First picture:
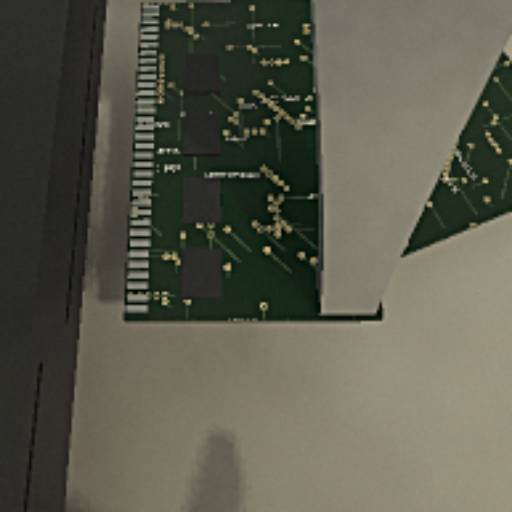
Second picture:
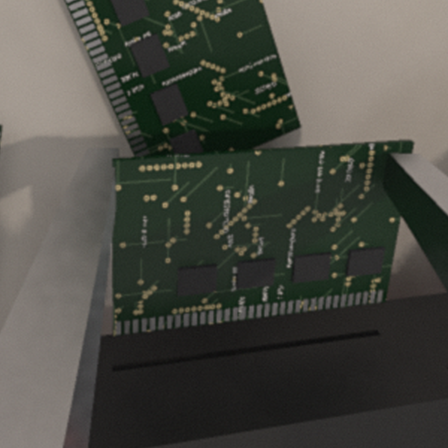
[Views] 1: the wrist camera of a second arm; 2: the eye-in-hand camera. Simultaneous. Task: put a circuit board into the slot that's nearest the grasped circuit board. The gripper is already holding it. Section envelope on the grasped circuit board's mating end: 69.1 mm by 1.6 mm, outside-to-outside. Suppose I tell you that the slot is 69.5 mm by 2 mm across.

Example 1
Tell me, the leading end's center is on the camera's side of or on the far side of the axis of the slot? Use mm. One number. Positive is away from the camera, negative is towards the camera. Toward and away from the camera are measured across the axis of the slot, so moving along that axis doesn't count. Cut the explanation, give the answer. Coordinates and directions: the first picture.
0
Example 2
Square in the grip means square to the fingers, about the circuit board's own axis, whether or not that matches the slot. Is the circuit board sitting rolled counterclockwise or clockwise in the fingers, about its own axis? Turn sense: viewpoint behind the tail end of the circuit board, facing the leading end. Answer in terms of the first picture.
counterclockwise
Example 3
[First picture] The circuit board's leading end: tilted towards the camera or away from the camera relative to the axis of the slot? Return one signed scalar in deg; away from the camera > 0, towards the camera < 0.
0
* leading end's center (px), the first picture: (133, 145)
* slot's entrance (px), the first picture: (83, 146)
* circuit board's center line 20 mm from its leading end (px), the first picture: (235, 143)
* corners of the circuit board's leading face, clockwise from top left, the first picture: (140, 8), (141, 12), (124, 315), (123, 312)
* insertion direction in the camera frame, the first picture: [-1.00, 0.02, 0.06]
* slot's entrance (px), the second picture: (252, 349)
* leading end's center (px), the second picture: (255, 316)
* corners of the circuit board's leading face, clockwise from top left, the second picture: (118, 331), (377, 299), (380, 303), (119, 335)
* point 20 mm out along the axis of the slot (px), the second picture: (258, 282)
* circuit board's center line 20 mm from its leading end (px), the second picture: (261, 246)
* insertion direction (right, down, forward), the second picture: [-0.03, 0.94, 0.35]
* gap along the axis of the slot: 10 mm
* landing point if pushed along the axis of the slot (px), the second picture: (252, 349)
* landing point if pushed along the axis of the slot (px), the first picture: (83, 146)
